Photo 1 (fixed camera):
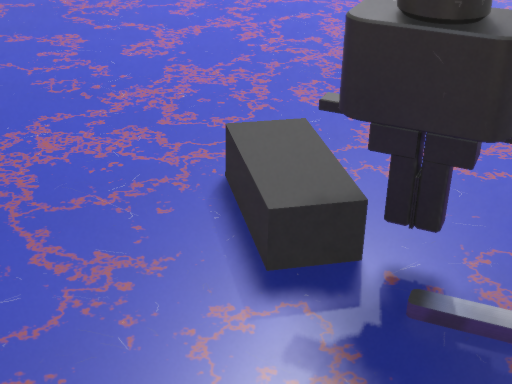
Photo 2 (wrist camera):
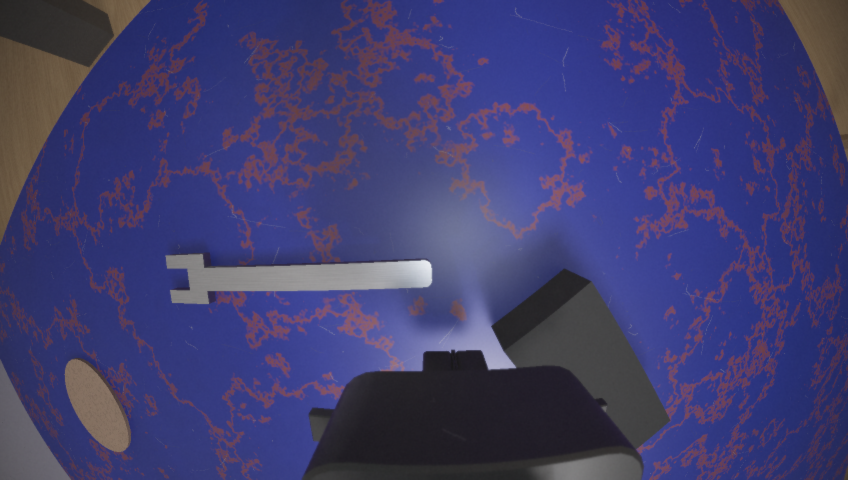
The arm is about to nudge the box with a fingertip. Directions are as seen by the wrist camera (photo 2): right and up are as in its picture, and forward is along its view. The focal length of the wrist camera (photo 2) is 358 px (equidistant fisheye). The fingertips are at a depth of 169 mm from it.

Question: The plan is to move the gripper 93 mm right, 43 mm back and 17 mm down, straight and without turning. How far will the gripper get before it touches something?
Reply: About 15 mm

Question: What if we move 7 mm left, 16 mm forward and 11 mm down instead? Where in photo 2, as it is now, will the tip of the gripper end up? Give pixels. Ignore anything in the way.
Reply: [437, 372]
